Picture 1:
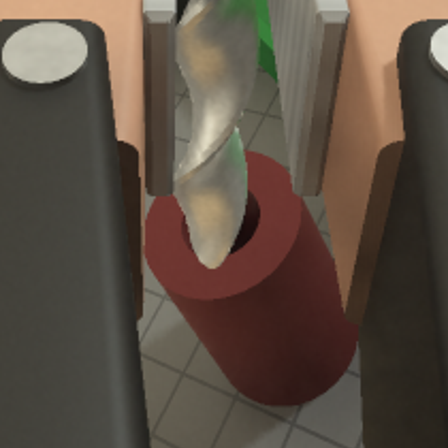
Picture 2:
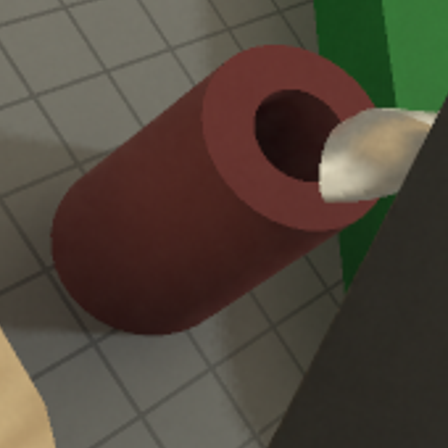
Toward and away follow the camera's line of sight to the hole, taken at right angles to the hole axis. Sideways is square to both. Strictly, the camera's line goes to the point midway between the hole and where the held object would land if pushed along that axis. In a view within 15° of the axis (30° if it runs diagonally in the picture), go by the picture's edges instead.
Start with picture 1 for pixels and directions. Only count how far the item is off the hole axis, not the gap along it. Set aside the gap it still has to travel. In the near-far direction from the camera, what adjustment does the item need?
Move it farther from the camera.
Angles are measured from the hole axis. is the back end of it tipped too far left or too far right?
right
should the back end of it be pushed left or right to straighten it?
left
